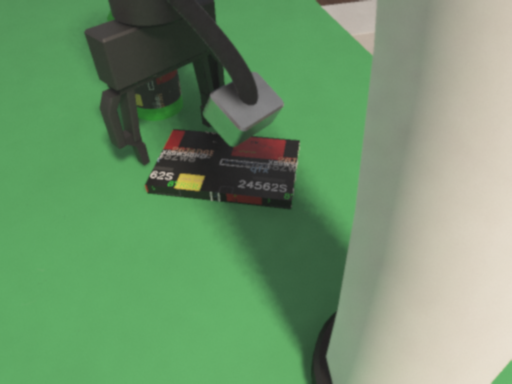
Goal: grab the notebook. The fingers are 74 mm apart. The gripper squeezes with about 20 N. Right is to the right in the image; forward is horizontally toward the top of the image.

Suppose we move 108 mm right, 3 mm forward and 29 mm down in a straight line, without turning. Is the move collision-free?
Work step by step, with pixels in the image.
Path of the gripper's tip: [177, 142] to [283, 161]
Height above the table: 5 mm to -25 mm
After 10 mm, a finger hits the notebook at [159, 156].
Answer: No
